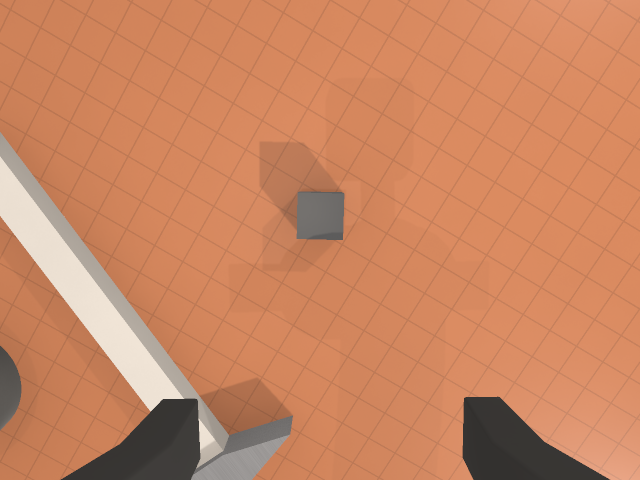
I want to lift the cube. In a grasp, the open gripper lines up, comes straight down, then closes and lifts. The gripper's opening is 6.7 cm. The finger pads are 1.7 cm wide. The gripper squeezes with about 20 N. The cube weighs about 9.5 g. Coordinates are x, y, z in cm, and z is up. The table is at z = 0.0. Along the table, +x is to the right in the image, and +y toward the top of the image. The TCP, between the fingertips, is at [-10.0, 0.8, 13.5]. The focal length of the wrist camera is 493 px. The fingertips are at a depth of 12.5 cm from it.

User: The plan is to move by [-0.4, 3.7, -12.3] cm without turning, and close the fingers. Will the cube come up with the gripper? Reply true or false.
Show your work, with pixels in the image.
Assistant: Open fingertips: [252, 233] and [389, 232]
Their height above the table: 1.3 cm
Way in: clear.
The fingers overlap it by 0.9 cm from their tips.
Width at the pads: 2.1 cm
Once gripped, the pads press on it head-on.
Weight: about 9.5 g
Center of mass: [320, 214], 0.8 cm horizontally from the middle of where it's gripped
The pads can hold that.
Answer: true

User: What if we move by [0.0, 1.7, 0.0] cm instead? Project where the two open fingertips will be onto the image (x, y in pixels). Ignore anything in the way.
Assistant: [197, 363] and [465, 361]

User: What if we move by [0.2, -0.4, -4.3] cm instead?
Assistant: [238, 378] and [435, 376]

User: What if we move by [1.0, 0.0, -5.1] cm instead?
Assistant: [264, 357] and [452, 355]

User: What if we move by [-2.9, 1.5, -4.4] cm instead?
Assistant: [147, 321] and [344, 319]
